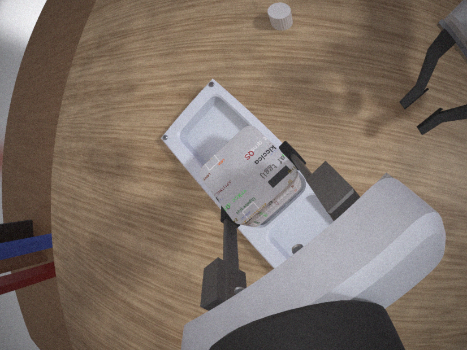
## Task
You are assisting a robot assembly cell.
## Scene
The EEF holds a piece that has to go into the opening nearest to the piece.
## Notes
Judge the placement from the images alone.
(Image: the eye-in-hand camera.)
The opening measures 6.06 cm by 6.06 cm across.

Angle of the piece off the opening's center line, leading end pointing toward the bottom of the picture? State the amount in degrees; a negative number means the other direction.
16

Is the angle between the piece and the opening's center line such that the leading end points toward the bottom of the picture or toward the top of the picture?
Down

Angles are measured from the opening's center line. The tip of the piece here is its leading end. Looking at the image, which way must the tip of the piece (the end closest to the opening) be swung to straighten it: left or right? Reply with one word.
left

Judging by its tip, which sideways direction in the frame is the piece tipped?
Right
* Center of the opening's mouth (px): [260, 183]

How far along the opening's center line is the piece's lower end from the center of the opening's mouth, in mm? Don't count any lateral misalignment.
Unclear from nearly end-on: about 0 to 20 mm. A look from the side would help.
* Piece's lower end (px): [257, 183]
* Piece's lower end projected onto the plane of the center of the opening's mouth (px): [260, 183]
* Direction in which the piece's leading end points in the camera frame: [0.37, 0.26, 0.89]
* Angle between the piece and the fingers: 46°
